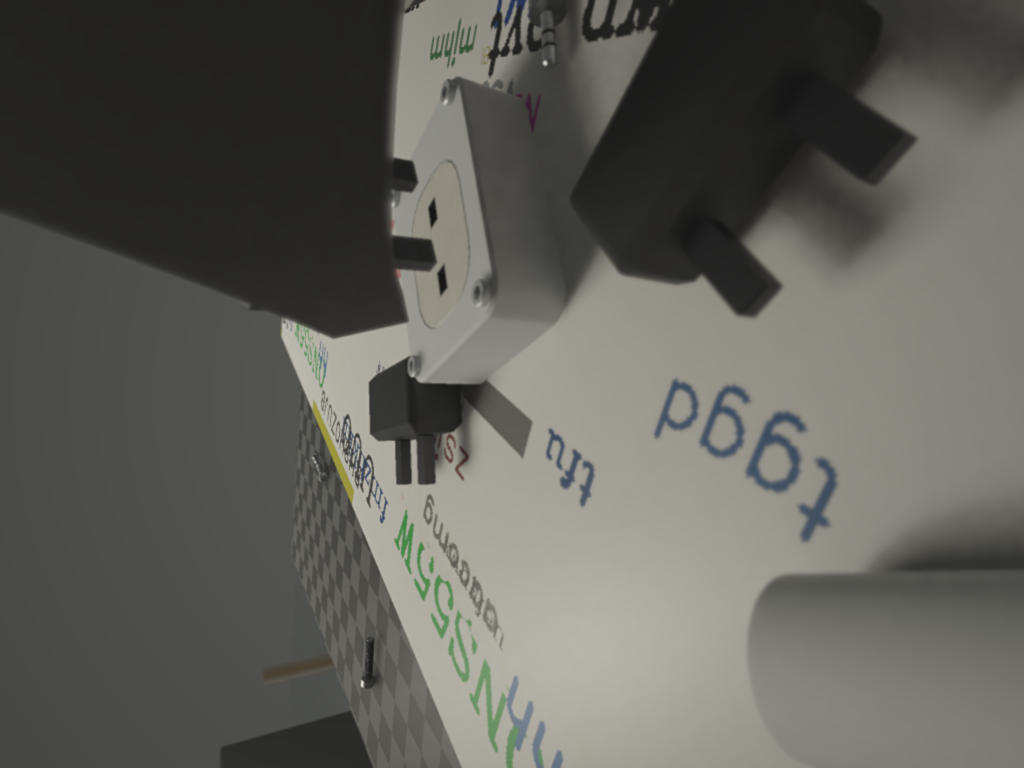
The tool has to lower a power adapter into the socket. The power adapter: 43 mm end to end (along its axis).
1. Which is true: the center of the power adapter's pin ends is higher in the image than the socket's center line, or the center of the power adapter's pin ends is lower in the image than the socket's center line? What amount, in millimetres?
7 mm higher
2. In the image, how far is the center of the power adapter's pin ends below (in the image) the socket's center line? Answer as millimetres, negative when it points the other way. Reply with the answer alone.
-7
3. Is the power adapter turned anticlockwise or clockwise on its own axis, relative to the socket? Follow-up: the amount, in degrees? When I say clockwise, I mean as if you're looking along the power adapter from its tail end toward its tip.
0°
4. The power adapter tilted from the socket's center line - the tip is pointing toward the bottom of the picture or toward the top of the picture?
Up
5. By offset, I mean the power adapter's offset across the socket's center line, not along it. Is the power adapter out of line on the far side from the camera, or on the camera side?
On the camera side, 18 mm.
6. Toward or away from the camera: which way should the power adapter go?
Away from the camera
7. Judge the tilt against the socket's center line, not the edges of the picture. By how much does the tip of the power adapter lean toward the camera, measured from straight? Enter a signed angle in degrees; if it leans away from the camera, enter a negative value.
-4°
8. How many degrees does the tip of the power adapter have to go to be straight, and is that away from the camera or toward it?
4°, toward the camera
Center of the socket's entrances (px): (437, 245)
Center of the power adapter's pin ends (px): (423, 215)
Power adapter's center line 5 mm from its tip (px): (403, 213)
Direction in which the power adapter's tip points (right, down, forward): [0.83, -0.06, 0.56]
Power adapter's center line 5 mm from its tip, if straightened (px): (403, 211)
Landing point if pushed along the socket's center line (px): (468, 224)
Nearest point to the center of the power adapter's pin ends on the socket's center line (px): (396, 238)
